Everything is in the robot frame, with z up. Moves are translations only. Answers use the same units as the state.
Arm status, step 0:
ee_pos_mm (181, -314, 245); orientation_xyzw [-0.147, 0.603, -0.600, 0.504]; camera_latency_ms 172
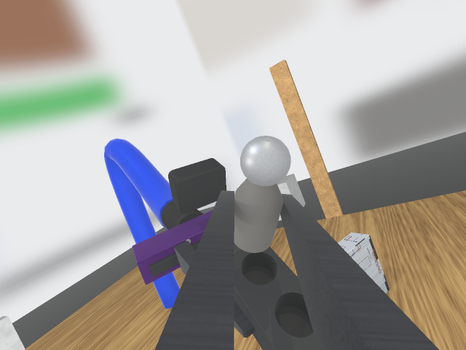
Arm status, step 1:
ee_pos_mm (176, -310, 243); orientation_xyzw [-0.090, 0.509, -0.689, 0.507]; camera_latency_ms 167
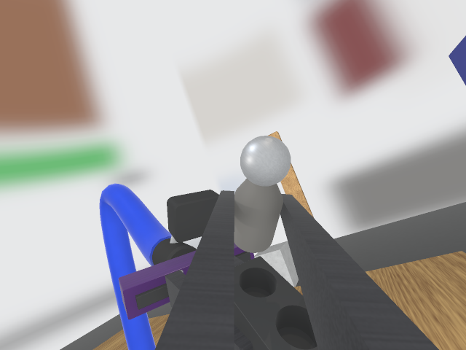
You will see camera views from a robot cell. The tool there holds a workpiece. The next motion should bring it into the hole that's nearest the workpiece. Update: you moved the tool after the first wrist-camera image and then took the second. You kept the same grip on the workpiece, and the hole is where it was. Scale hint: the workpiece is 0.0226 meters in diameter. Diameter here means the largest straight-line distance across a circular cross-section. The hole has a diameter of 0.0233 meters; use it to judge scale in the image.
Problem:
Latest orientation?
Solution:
[-0.090, 0.509, -0.689, 0.507]
